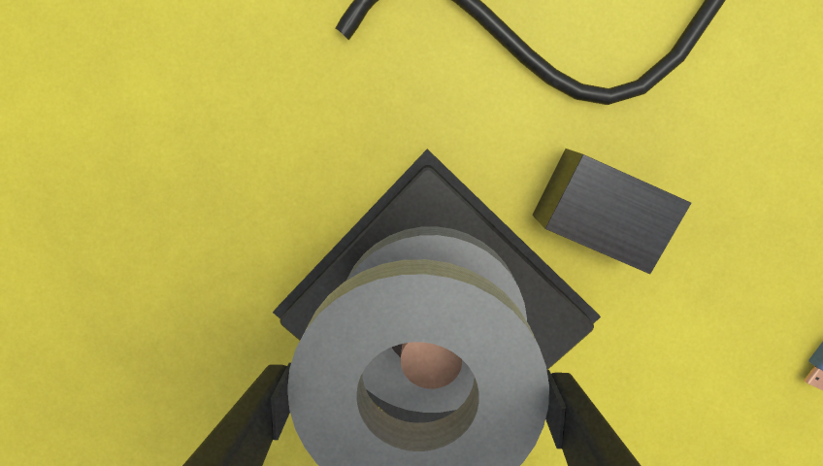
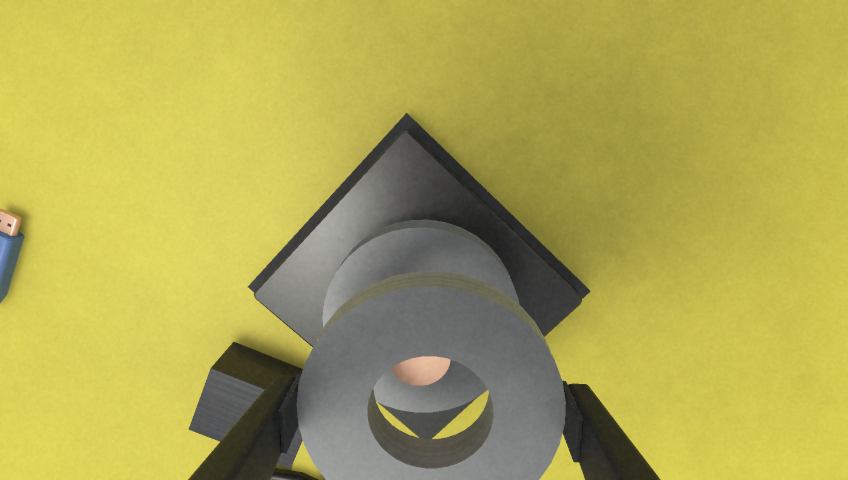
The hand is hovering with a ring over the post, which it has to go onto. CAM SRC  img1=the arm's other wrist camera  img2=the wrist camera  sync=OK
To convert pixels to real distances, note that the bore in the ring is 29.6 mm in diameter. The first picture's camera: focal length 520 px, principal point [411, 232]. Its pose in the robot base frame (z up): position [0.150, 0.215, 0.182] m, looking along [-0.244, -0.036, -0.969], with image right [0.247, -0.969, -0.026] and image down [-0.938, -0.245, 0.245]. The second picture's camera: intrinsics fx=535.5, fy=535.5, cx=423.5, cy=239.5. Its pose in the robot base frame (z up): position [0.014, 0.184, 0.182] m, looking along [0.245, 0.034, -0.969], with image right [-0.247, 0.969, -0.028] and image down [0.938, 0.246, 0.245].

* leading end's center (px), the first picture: [418, 373]
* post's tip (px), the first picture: [431, 361]
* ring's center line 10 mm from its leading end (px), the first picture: [417, 394]
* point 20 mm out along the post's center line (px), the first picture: [432, 400]
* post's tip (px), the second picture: [418, 356]
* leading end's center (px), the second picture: [431, 388]
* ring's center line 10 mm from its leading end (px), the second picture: [430, 409]
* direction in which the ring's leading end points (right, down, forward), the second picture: [0.03, -0.25, 0.97]
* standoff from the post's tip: 12 mm
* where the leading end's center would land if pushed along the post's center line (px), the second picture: [431, 366]
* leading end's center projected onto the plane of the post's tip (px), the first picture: [418, 352]
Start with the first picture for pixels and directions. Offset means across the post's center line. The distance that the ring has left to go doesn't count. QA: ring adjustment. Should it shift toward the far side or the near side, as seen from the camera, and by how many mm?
Far side, 3 mm
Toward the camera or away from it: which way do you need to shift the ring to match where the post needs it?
Away
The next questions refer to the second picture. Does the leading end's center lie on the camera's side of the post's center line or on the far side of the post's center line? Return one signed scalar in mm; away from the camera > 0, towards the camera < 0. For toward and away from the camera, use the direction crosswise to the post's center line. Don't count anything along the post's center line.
3
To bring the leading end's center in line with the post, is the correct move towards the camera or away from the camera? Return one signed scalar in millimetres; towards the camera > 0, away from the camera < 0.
3
